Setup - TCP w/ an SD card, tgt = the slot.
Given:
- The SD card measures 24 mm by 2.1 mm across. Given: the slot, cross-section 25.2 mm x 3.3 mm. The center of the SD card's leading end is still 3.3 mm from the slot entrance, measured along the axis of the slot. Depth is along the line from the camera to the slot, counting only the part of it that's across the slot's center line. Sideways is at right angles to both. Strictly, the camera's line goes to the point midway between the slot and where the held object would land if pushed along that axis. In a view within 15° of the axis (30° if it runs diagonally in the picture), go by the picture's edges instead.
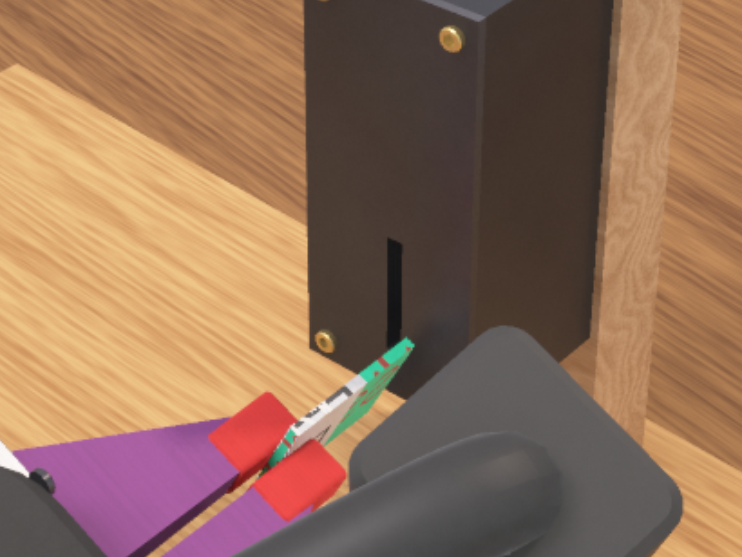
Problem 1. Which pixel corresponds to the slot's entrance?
[394, 296]

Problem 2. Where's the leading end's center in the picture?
[387, 375]

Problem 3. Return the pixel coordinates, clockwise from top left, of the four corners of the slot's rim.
[387, 236], [402, 244], [400, 355], [386, 347]

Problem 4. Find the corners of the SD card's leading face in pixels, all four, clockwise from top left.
[407, 336], [415, 345], [368, 411], [360, 403]

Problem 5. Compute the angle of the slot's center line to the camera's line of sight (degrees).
51°

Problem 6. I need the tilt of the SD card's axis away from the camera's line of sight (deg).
53°

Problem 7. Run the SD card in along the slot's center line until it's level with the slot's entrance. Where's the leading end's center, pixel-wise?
[398, 366]

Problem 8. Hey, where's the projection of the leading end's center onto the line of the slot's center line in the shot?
[382, 305]

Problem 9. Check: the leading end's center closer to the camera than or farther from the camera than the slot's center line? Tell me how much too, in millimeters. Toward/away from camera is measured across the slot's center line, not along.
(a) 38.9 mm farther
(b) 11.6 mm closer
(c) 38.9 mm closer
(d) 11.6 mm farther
d

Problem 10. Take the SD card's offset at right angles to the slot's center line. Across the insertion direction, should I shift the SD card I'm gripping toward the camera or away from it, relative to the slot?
I should shift it toward the camera.

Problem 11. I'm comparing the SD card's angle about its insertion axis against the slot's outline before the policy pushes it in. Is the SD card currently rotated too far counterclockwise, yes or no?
No.

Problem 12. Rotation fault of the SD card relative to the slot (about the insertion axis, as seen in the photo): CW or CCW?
CW
